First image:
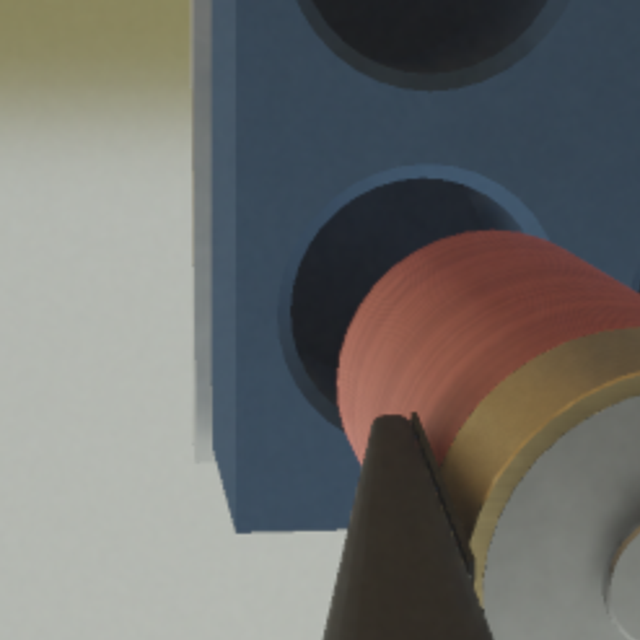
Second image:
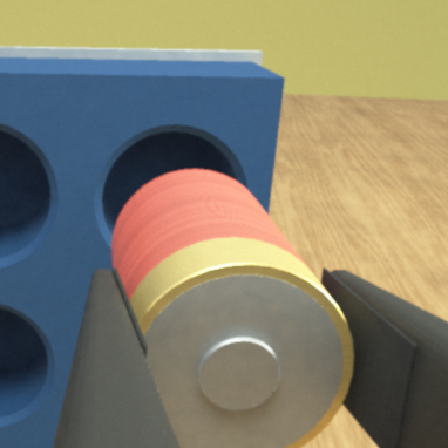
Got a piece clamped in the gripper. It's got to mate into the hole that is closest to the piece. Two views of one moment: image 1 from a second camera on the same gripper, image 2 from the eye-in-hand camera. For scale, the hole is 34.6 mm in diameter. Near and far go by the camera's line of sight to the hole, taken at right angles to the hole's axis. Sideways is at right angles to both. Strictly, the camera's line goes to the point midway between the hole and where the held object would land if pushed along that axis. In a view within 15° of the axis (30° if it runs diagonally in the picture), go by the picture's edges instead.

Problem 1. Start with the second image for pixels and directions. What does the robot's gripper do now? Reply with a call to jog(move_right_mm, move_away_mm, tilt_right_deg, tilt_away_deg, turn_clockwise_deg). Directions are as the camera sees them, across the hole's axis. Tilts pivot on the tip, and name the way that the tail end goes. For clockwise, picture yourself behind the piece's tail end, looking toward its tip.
jog(-0.3, -0.4, 0, 0, 0)
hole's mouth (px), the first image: (421, 311)
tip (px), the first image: (483, 377)
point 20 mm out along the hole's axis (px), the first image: (454, 345)
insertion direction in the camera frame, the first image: [-0.12, -0.33, 0.94]
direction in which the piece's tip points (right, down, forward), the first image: [-0.12, -0.33, 0.94]
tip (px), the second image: (189, 245)
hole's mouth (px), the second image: (170, 202)
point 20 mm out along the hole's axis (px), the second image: (179, 223)
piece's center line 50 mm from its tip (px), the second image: (226, 341)
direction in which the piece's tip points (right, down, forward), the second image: [0.04, -0.38, 0.92]
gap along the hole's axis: 36.5 mm
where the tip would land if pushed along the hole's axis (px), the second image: (172, 202)
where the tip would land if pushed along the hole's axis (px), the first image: (417, 309)
